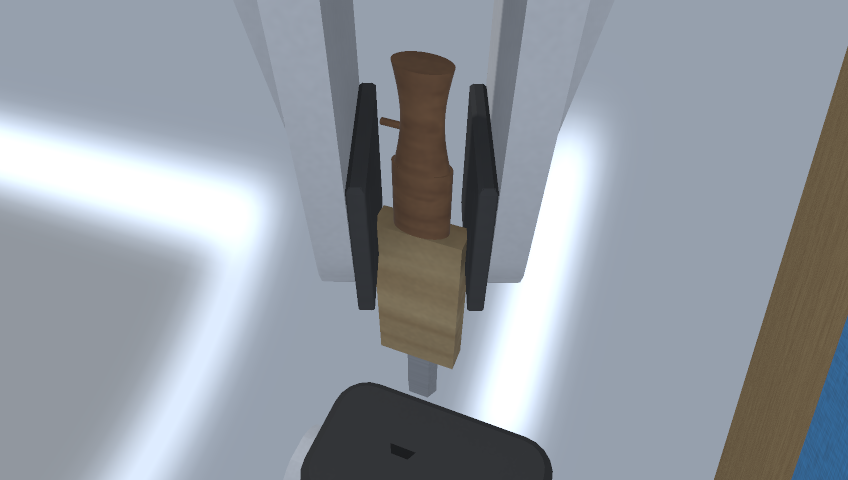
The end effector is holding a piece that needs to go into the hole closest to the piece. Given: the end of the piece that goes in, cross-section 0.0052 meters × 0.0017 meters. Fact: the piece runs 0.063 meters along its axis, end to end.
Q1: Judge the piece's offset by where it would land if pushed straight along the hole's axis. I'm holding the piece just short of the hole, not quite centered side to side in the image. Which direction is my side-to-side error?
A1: Rightward.
